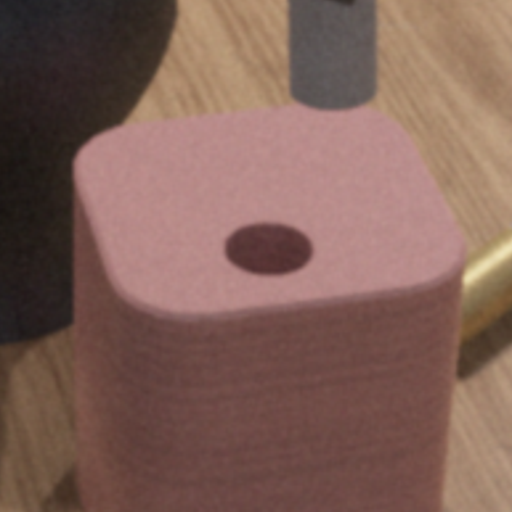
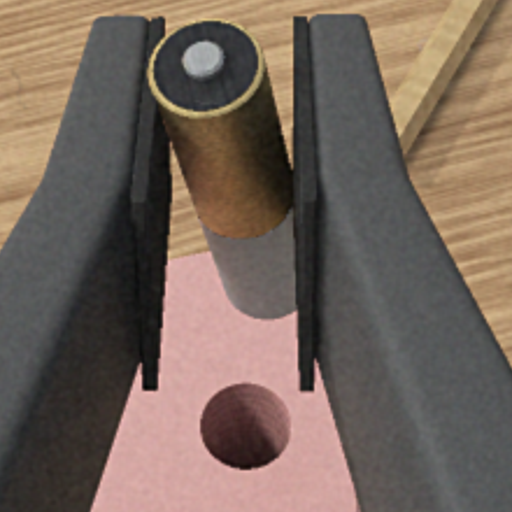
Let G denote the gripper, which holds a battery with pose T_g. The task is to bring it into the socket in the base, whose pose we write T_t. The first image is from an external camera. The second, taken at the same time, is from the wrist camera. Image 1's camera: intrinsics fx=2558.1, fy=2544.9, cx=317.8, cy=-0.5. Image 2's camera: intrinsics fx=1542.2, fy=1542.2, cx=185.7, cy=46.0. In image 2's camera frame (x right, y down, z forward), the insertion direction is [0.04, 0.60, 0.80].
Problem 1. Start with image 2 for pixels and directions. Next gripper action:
Swing the battery's top 8 degrees to the right and 3 degrees away from the viewer, pivoting on its tip. Move the battery 3.0 mm to the left and 6.7 mm toward the viewer. Then push it straight in.
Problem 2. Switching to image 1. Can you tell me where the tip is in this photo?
(333, 93)
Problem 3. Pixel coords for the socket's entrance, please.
(268, 248)
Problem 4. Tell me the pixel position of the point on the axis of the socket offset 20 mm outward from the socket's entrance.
(274, 115)
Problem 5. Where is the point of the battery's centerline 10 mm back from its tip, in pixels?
(332, 16)
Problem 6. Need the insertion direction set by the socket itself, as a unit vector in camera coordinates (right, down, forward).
[-0.05, 0.86, 0.52]
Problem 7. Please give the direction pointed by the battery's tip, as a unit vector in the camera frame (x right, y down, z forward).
[0.02, 0.92, 0.40]
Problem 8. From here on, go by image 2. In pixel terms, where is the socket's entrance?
(245, 425)
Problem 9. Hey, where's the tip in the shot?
(269, 277)
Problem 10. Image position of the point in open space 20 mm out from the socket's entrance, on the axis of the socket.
(243, 353)
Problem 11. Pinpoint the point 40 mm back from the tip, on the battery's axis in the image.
(212, 88)
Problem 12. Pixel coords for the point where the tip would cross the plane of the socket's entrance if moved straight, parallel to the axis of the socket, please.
(269, 375)
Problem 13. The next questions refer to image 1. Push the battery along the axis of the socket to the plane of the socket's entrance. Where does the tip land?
(323, 263)
